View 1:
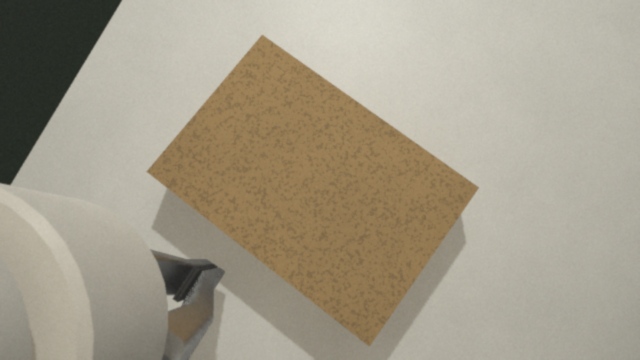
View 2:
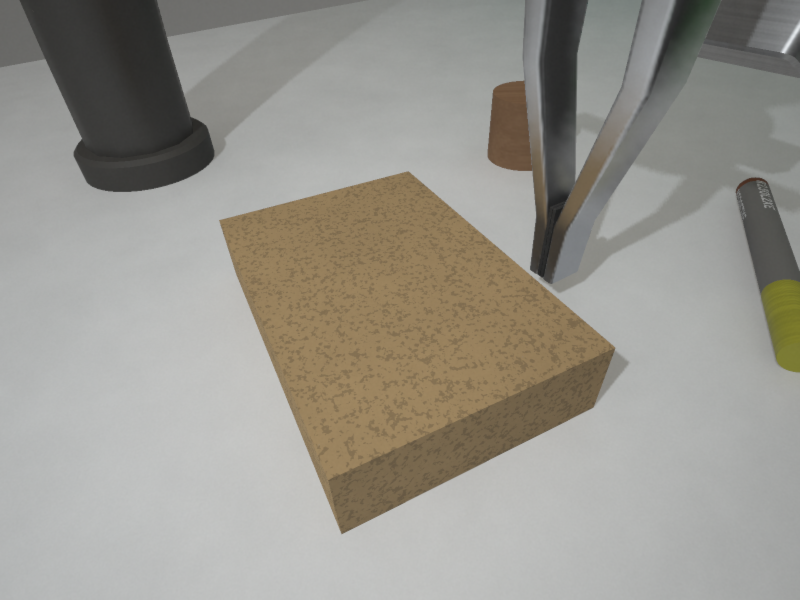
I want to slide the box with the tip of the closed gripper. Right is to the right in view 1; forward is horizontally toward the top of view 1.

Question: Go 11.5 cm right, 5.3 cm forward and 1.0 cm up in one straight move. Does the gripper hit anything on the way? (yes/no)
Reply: yes
